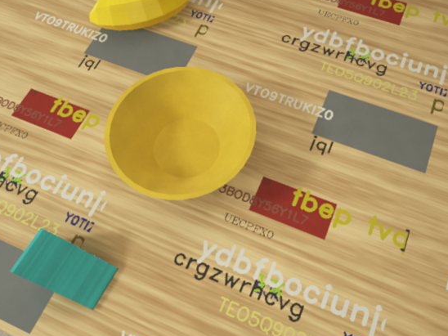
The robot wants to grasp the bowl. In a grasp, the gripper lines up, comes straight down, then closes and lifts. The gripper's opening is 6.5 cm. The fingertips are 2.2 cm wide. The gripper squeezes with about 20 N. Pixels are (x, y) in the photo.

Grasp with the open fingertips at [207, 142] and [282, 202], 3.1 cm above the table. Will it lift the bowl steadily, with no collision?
No.
